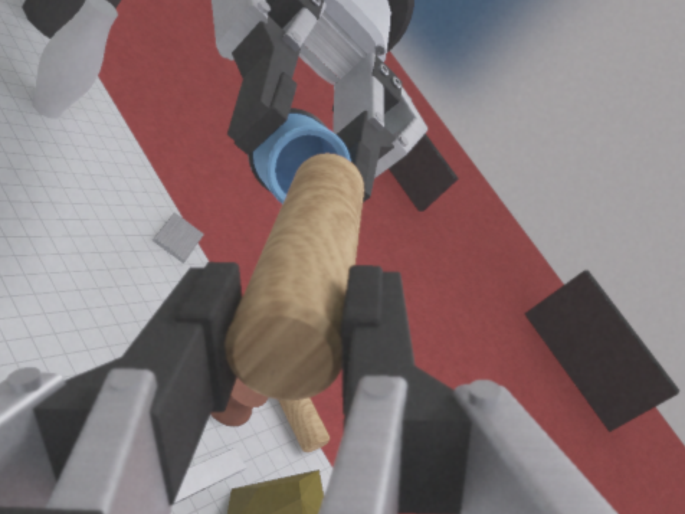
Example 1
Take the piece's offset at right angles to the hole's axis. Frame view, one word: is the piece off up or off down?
down

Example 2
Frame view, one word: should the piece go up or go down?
up

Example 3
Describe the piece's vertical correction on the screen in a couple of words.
Move it up

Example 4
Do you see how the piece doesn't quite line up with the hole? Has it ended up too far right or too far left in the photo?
It's ended up too far right.

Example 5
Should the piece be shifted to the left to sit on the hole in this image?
Yes

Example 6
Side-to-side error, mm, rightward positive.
2 mm

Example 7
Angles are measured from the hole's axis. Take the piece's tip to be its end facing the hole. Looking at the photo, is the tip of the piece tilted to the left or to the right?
To the right.

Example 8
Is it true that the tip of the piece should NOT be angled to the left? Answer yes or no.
no

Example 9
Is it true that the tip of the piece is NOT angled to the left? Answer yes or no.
yes

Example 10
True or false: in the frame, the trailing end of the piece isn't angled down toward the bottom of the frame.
False
